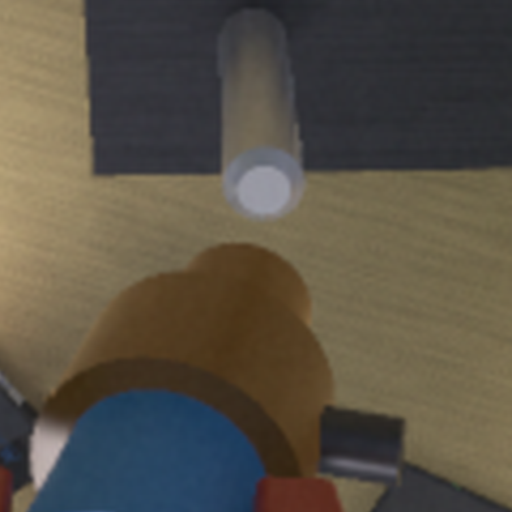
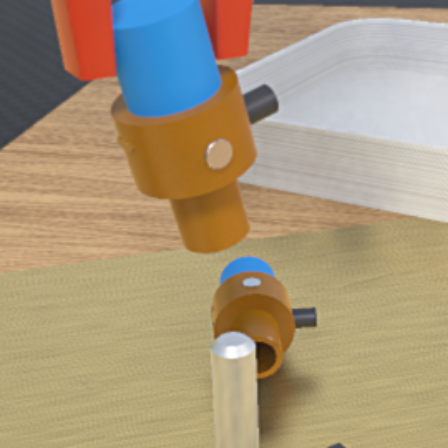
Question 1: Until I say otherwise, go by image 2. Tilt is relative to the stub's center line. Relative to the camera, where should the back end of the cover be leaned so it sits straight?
Away from the camera
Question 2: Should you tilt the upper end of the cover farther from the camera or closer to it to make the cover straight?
farther
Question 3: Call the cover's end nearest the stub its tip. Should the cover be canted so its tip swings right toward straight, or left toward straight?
Left
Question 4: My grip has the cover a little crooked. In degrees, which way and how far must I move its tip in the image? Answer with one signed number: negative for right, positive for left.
12°
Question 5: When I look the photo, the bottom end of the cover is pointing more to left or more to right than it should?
right
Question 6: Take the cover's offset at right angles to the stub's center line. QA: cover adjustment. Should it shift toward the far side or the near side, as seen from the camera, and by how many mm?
Far side, 1.9 mm
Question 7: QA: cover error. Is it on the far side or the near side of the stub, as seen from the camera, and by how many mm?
Near side, 1.9 mm
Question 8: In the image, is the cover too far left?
Yes
